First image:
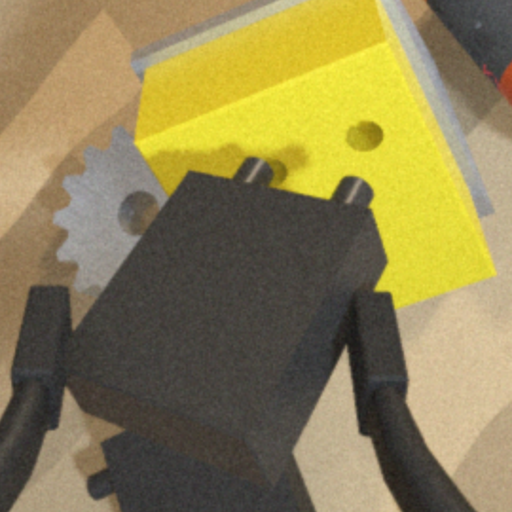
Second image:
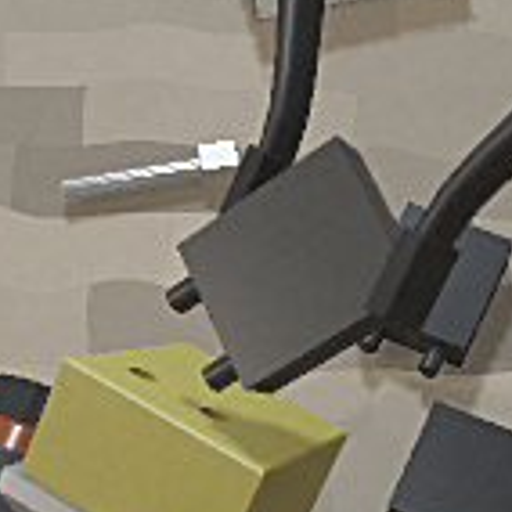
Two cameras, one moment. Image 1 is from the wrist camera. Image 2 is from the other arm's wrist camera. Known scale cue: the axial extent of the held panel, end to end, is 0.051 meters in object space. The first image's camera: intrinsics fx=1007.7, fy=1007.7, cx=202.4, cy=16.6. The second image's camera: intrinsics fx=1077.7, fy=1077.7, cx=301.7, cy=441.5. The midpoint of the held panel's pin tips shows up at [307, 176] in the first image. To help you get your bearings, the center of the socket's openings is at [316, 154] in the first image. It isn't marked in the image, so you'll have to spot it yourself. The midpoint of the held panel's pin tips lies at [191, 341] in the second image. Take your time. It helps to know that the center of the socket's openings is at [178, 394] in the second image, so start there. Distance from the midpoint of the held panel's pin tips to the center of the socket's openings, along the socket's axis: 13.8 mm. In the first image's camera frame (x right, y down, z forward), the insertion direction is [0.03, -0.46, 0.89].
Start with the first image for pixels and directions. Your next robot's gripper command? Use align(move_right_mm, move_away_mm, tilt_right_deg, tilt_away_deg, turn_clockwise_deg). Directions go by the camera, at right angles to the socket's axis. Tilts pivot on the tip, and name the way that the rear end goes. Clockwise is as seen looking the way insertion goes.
align(1.9, 5.5, 30, -13, -11)

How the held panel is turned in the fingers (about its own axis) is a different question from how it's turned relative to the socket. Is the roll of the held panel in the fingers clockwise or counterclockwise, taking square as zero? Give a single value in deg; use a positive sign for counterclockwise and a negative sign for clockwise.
21

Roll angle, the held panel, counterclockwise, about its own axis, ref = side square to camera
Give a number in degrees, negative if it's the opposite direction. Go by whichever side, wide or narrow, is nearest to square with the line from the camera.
35
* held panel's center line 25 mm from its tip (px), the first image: [240, 286]
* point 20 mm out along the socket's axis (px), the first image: [324, 222]
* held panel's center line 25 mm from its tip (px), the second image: [284, 281]
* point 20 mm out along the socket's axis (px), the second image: [213, 315]
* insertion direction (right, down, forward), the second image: [-0.41, 0.87, 0.28]
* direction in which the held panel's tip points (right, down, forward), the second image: [-0.81, 0.47, 0.34]
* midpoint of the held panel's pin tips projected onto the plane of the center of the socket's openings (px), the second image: [167, 397]
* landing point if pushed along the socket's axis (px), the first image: [303, 132]

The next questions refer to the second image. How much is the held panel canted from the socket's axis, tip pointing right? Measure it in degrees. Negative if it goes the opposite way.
-31

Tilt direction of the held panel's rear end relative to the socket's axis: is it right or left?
right
